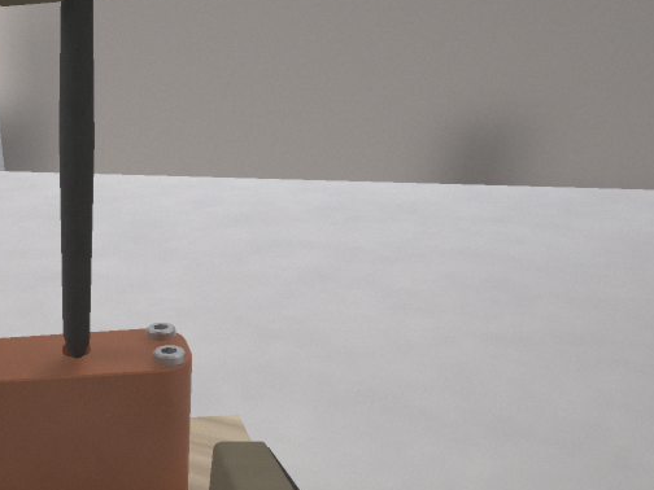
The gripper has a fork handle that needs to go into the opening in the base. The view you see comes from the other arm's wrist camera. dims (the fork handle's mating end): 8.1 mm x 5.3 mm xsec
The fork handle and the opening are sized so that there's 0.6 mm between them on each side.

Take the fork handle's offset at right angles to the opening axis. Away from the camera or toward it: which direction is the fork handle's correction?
Away from the camera.
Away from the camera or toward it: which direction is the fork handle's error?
Toward the camera.
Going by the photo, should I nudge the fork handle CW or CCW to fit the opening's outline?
Nudge it 12.0° CW.
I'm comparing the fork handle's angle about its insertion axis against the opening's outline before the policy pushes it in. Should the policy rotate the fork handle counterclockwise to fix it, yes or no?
No.
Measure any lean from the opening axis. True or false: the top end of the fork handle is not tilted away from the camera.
True
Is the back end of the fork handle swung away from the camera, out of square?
No
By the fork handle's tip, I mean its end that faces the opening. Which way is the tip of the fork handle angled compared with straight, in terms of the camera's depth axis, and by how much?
Away from the camera, 20.3°
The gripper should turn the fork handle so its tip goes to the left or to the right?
So the tip goes to the right.
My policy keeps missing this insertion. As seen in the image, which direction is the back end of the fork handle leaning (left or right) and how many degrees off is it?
Right, 3.0 degrees
